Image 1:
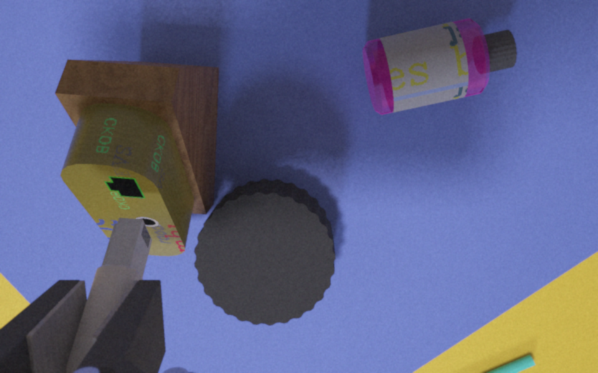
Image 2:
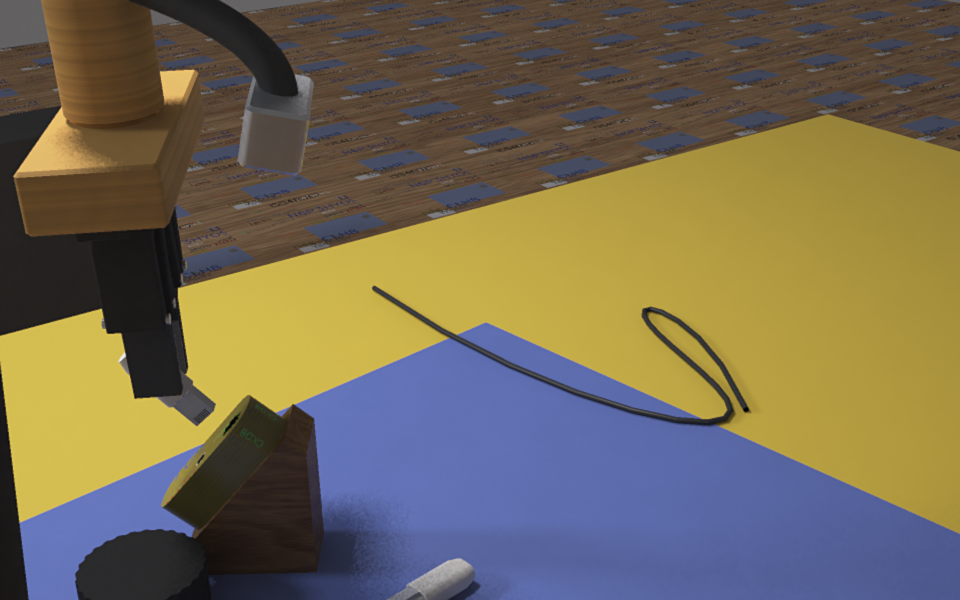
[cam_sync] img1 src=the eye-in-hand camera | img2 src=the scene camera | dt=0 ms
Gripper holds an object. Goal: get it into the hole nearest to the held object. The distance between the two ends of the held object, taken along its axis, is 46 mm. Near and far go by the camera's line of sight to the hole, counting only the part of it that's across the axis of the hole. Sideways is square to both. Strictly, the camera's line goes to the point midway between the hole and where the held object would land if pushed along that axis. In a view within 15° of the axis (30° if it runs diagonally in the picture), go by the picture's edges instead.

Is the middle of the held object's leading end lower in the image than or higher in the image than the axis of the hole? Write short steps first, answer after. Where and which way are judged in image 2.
Tip at (206, 415), hole at (231, 424)
Gap along the axis ≈ 12.6 mm
Pushed straight in, it lands at (229, 430)
Its miss has a component of 6.5 px down in the image
Scale that way ≈ 2.2 px/mm
Offset = 6.5 / 2.2 = 3.0 mm
Final answer: lower
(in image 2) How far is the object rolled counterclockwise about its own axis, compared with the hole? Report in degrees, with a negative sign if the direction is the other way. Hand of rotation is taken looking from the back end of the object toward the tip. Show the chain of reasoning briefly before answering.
Across its tip, its midline runs from (198, 423) to (215, 407)
Matched to the hole, that would run from (198, 422) to (215, 407)
So it's rolled about 2° counterclockwise
Final answer: 2
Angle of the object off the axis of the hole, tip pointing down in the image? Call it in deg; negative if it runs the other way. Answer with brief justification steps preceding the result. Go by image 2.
Tip at (206, 415)
10 mm back along its center line: (190, 401)
If it were straight, that would be at (188, 403)
The difference has a component of 2.1 px up in the image
At about 2.23 px/mm, that's 2.1 / 2.23 = 0.9 mm
Its back end leans asin(0.9 / 10) = 5° that way, so its tip points down in the image
Final answer: 5
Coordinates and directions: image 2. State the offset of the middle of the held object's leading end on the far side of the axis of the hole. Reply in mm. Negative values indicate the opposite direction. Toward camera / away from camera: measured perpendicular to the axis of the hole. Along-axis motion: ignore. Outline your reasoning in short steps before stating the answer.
Image 2: tip at (206, 415), hole at (231, 424)
Image 1: tip at (136, 228), hole at (127, 187)
Let g be the gap along the axis, d the offset away from image 2's camera, and s the offset downward in image 2
s ≈ 2.9 mm
In image 2 it looks 11.6 mm out along the axis: 0.98 g + 0.18 d = 11.6
In image 1 it looks 5.1 mm across the axis (right is positive): -0.62 d + 0.78 s = 5.1
Solving: g = 12.7 mm, d = -4.6 mm
Final answer: -4.6
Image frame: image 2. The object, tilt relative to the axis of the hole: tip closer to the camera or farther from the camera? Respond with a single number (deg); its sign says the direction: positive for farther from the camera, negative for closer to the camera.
4
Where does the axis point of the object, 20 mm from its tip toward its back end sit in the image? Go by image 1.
(117, 294)
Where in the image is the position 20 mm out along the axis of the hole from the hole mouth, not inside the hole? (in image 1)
(110, 251)
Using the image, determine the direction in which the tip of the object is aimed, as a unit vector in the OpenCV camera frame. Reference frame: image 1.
[0.06, -0.82, 0.57]
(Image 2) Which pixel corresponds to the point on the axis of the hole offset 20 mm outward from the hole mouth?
(195, 400)
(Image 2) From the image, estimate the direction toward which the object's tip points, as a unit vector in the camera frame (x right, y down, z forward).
[0.68, 0.65, 0.32]
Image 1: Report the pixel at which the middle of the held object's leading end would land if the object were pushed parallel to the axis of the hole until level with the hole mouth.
(145, 189)
